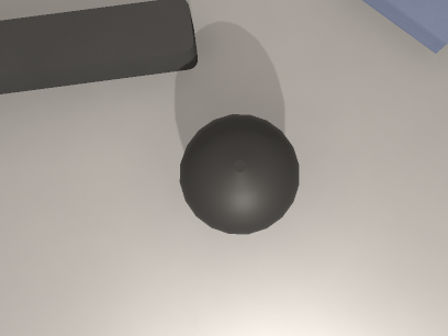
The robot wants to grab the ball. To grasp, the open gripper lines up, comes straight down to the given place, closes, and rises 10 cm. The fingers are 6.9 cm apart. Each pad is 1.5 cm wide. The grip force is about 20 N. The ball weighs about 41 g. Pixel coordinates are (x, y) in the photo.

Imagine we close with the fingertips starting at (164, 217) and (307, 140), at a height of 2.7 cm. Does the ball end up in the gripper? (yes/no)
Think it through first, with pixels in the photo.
Way in: clear.
The fingers overlap it by 2.4 cm from their tips.
Width at the pads: 5.0 cm
Once gripped, the pads press on it about 10° from head-on.
Weight: about 41 g
Center of mass: (239, 174), 0.2 cm horizontally from the middle of where it's gripped
The pads can hold that.
Answer: yes
